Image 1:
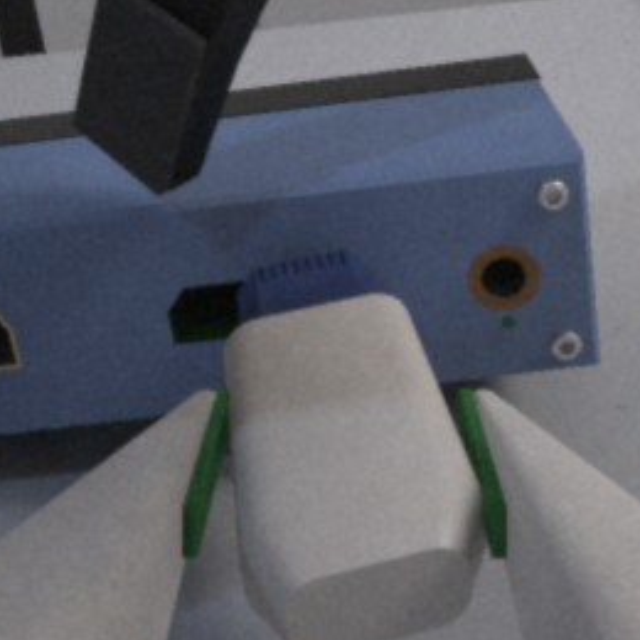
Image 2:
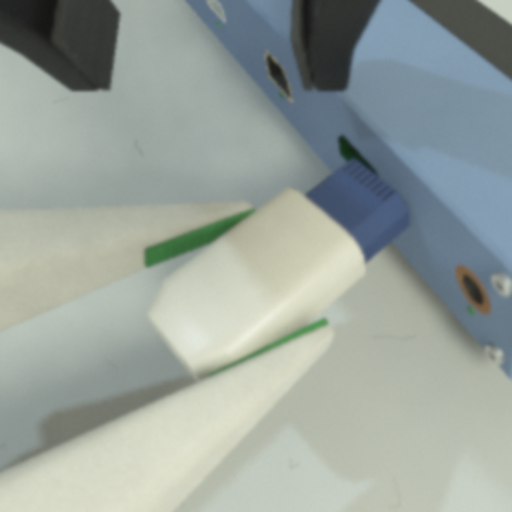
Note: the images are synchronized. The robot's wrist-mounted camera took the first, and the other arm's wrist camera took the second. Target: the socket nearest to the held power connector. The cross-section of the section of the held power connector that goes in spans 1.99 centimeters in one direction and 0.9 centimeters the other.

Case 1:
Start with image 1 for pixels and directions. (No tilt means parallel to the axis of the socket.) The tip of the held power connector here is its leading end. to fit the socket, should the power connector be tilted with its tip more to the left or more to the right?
right

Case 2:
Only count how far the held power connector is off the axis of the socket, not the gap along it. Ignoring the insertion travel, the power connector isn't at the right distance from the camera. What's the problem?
It's too close to the camera.

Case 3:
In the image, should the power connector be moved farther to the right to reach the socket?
No

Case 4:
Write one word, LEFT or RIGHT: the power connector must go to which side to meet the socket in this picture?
LEFT
